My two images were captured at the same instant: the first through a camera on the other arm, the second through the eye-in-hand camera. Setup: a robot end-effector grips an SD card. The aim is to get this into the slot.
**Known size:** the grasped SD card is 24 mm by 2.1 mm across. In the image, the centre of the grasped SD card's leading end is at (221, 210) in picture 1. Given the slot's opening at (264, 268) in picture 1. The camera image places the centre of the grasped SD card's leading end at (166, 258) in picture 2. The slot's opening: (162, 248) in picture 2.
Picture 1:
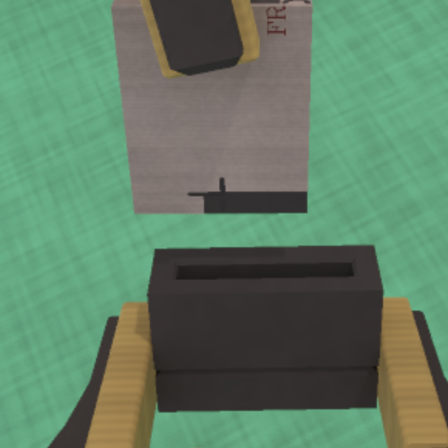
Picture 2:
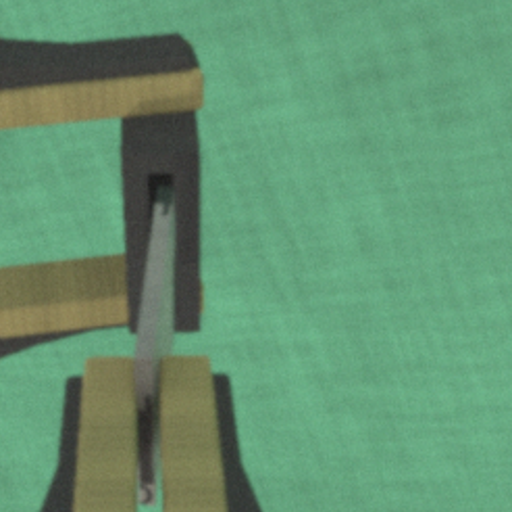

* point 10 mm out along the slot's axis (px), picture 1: (263, 210)
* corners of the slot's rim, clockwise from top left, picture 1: (177, 262), (351, 259), (354, 274), (175, 277)
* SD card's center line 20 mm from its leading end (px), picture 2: (154, 361)
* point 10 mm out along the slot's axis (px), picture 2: (164, 292)
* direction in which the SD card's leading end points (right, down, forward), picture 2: [0.09, -0.54, 0.83]
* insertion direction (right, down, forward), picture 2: [-0.02, -0.54, 0.84]
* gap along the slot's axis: 9.9 mm
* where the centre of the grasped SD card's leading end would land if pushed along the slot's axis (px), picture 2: (164, 214)
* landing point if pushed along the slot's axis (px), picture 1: (223, 267)
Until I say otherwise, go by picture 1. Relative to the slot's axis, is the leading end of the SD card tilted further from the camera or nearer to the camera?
further
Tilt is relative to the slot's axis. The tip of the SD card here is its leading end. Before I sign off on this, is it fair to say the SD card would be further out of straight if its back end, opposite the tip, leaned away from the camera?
No
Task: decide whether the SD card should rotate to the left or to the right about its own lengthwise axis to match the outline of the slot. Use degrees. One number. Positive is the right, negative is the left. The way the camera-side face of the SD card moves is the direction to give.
1
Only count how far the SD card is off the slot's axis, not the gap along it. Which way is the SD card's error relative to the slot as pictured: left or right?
Left
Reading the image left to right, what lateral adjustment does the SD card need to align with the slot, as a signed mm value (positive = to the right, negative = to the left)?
+6.0 mm
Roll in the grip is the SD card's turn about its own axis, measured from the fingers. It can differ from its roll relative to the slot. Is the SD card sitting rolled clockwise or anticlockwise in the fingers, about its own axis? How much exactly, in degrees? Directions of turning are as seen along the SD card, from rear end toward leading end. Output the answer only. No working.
0°
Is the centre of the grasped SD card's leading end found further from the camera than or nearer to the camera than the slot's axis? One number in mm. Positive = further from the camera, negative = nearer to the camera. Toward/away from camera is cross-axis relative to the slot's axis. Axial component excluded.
0.6
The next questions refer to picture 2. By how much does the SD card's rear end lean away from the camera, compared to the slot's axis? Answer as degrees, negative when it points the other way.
0
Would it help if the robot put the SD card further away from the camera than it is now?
Yes
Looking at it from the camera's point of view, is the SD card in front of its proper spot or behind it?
front
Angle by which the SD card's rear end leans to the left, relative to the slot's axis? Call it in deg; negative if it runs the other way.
6
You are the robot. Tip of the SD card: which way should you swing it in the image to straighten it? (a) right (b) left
b
